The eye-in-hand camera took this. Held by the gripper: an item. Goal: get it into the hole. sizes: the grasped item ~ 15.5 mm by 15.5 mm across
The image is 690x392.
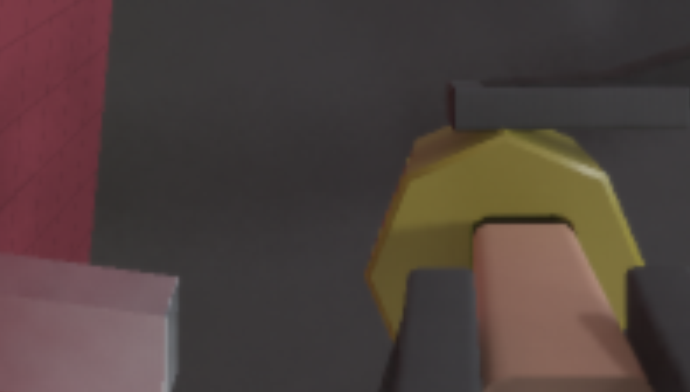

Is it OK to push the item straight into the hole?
Yes. It's lined up and straight, so push it straight in.
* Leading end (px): (524, 273)
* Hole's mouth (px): (522, 267)
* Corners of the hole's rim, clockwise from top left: (471, 217), (573, 216), (573, 316), (471, 317)
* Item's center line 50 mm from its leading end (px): (545, 365)
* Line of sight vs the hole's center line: 12°
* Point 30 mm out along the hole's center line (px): (534, 312)
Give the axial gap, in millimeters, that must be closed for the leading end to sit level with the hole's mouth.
Unclear when looking along the axis: probably 0 to 21 mm. A side view would settle it.
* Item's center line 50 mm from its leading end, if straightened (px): (548, 365)
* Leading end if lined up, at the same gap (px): (524, 273)
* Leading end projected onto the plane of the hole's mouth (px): (522, 267)
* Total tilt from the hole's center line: 0°
